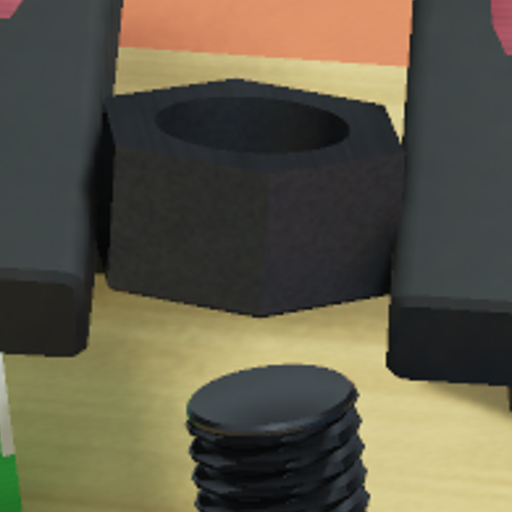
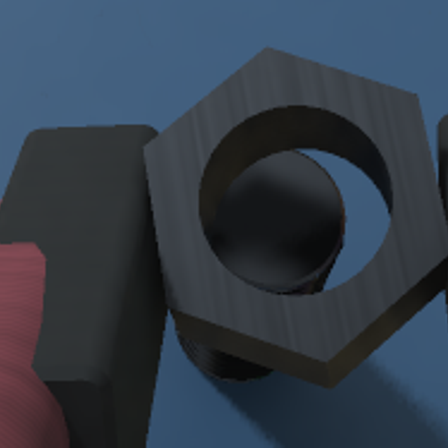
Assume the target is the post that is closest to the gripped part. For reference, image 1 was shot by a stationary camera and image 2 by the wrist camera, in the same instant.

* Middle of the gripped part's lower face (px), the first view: (243, 267)
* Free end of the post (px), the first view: (270, 394)
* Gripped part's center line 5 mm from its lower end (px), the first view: (249, 183)
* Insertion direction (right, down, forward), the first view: [0.05, 0.95, 0.32]
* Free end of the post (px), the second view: (272, 214)
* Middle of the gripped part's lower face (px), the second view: (301, 236)
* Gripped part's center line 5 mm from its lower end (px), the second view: (298, 214)
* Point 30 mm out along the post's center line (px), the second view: (335, 25)
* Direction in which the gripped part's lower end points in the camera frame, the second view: [0.04, 0.43, 0.90]
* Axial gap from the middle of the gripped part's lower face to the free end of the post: 6.5 mm
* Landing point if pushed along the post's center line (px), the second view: (289, 267)
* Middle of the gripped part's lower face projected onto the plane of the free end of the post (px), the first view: (255, 373)

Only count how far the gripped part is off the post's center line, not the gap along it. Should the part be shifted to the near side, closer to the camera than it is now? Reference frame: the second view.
No

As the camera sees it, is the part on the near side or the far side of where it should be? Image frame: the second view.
the near side

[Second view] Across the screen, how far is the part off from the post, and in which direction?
2.2 mm to the right

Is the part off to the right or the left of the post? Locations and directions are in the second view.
It's off to the right.

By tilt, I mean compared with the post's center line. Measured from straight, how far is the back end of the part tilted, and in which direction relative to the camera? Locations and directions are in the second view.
6°, toward the camera

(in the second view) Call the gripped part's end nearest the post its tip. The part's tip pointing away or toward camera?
away
